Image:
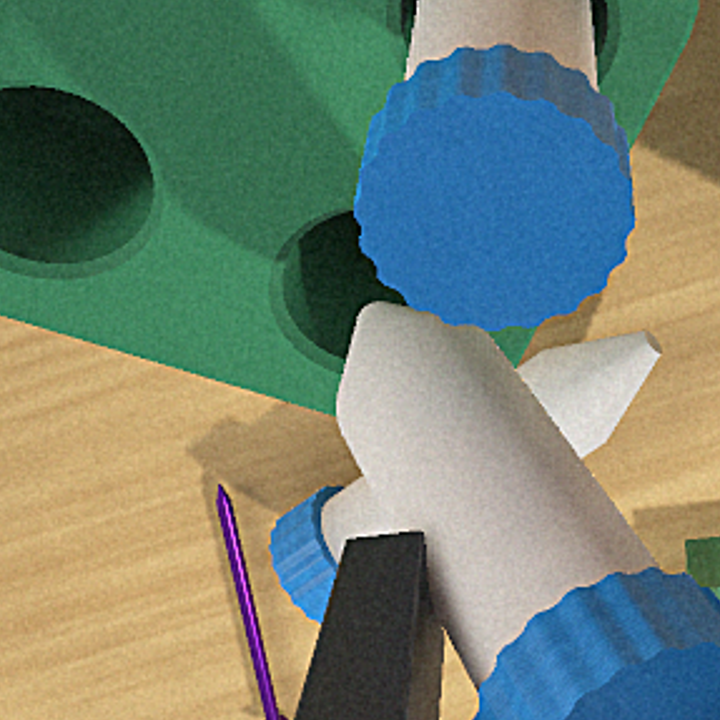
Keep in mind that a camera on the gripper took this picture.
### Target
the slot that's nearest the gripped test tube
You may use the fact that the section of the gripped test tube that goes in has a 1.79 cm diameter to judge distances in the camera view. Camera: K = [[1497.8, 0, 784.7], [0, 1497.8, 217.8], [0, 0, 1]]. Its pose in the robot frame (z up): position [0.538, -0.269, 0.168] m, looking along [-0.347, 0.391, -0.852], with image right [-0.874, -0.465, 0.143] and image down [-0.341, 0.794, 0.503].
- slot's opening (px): (379, 295)
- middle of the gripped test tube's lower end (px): (377, 318)
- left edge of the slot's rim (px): (280, 282)
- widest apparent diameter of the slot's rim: 195 px
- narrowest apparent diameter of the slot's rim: 157 px
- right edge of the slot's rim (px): (474, 308)
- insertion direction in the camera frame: [-0.14, -0.50, 0.85]
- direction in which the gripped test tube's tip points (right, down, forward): [-0.50, -0.42, 0.76]
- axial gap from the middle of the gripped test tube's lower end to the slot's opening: 2.9 mm
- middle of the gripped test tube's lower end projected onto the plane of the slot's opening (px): (379, 304)

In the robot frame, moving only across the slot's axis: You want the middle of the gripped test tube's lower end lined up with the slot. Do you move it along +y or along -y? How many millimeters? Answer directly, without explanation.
-y, 1.1 mm

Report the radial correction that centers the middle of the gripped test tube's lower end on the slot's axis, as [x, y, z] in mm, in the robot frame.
[0.5, -1.1, 0.0]

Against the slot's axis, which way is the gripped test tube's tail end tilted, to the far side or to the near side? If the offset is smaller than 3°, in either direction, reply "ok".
near side

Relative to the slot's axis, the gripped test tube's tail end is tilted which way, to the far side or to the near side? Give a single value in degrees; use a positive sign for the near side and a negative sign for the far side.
7

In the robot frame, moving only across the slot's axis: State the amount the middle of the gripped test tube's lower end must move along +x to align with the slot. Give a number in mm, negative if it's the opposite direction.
0.5

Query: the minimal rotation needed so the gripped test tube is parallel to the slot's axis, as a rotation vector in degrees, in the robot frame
[-11, 19, 0]
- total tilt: 22°
